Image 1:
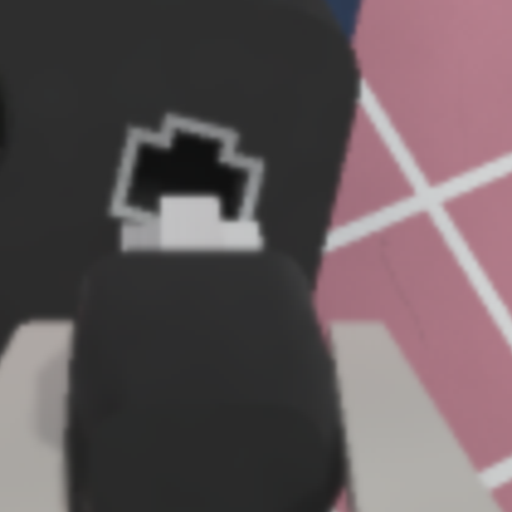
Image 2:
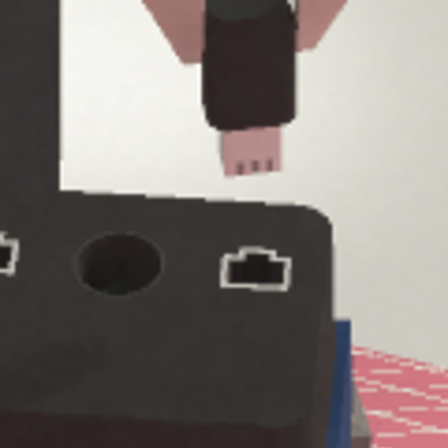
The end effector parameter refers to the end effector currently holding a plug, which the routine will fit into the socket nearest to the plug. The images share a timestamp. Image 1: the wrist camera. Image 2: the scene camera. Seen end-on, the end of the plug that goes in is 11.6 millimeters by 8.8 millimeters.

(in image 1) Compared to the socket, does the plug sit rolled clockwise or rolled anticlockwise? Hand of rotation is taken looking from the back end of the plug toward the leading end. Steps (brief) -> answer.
Across its leading end, its midline runs from (124, 260) to (257, 259)
Matched to the socket, that would run from (126, 243) to (256, 277)
So it's rolled about 15° anticlockwise
Answer: Anticlockwise

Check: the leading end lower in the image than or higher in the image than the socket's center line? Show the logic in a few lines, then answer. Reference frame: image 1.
Leading end at (190, 260), socket at (187, 187)
Gap along the axis ≈ 30.0 mm
Pushed straight in, it lands at (189, 179)
Its miss has a component of 8.1 px toward the top of the picture
Scale that way ≈ 9.82 px/mm
Offset = 8.1 / 9.82 = 0.8 mm
Answer: Higher

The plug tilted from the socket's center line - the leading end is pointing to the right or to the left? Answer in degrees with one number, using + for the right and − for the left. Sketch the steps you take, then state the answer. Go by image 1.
Leading end at (190, 260)
30 mm back along its center line: (202, 398)
If it were straight, that would be at (192, 378)
The difference has a component of 9.1 px to the right
At about 14.24 px/mm, that's 9.1 / 14.24 = 0.6 mm
Its back end leans asin(0.6 / 30) = 1° that way, so its leading end points to the left
Answer: -1

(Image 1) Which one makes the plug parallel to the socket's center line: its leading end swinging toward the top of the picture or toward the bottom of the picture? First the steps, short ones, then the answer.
Leading end at (190, 260)
30 mm back along its center line: (202, 398)
If it were straight, that would be at (192, 378)
The difference has a component of 19.4 px toward the bottom of the picture
At about 14.48 px/mm, that's 19.4 / 14.48 = 1.3 mm
Its back end leans asin(1.3 / 30) = 2° that way, so its leading end points toward the top of the picture
Answer: Down
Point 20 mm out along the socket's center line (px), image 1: (187, 239)
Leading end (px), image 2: (250, 163)
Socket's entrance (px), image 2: (255, 272)
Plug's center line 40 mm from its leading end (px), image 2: (248, 13)
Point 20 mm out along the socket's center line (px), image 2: (251, 202)
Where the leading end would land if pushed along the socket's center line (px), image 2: (256, 269)

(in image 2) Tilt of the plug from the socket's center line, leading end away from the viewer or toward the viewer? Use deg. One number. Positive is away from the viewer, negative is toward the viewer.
2

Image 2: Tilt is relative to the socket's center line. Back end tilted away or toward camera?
toward
